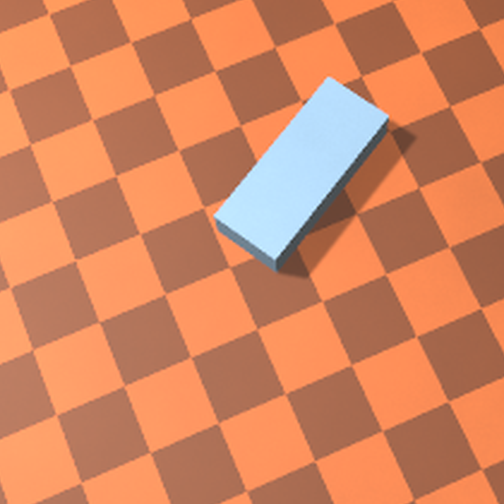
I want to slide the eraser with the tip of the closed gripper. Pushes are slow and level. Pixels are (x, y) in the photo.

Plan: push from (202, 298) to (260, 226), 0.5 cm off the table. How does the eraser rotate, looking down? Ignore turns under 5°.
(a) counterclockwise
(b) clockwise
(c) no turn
c
